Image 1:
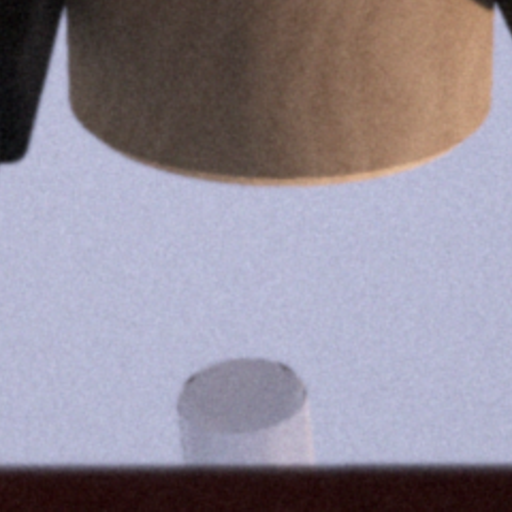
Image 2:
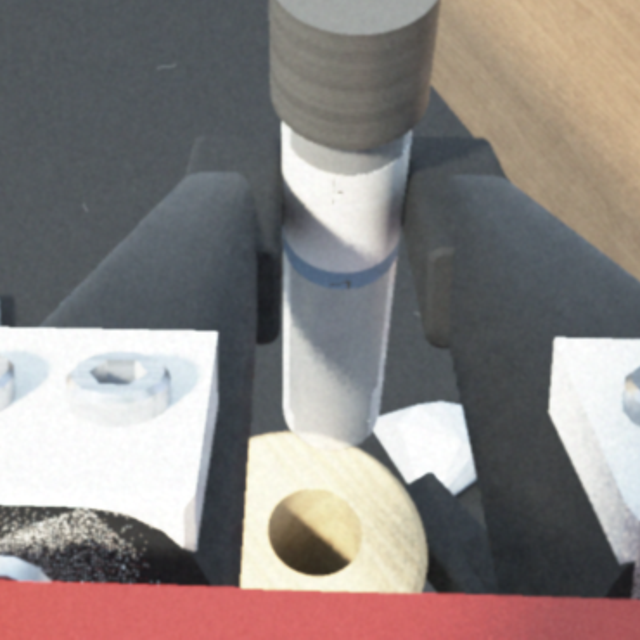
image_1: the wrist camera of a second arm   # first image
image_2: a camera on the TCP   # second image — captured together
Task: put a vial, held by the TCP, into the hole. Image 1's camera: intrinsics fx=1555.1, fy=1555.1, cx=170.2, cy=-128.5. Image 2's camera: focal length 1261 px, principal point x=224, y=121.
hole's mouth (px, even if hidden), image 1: x=249, y=104
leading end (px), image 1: x=240, y=387
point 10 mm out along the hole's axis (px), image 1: x=250, y=205
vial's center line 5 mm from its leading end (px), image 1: x=245, y=434
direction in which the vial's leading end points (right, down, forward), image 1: [-0.11, -0.98, -0.19]
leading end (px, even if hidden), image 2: x=331, y=410
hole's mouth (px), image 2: x=314, y=531
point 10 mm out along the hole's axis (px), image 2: x=319, y=497
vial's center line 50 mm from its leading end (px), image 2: x=344, y=177
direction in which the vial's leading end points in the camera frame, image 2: [0.04, 0.66, 0.75]
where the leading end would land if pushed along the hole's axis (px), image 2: x=315, y=521
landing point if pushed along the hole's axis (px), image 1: x=237, y=99

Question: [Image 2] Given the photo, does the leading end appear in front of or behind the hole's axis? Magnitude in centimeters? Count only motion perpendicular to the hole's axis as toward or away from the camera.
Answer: behind, 0.2 cm

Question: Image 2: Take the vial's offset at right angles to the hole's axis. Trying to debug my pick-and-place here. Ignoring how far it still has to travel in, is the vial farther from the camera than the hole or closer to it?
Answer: Farther

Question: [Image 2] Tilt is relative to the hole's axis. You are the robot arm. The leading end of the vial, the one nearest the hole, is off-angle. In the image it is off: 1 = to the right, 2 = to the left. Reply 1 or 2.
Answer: 1

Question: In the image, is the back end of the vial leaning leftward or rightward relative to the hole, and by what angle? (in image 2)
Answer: Leftward, 2°

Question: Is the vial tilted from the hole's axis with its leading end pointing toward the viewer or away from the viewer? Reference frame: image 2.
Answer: away

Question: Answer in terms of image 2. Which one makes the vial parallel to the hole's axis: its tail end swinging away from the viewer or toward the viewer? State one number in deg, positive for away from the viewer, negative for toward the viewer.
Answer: 5

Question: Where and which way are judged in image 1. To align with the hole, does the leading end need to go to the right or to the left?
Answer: right

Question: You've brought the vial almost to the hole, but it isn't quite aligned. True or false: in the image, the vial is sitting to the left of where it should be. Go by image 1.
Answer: True

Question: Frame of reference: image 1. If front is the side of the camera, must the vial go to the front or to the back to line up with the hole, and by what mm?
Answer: To the front, 1 mm.

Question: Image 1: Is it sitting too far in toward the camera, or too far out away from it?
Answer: Too far out away from it
